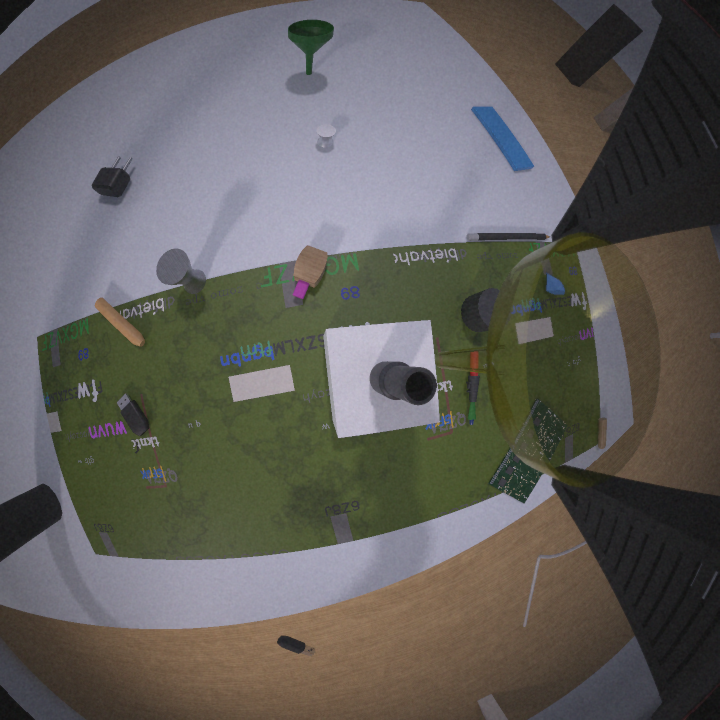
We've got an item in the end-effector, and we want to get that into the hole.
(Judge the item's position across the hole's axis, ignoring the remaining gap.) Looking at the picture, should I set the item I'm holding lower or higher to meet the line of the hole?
lower

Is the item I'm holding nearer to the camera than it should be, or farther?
It's farther than it should be.

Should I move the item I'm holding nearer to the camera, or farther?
I should move it nearer.
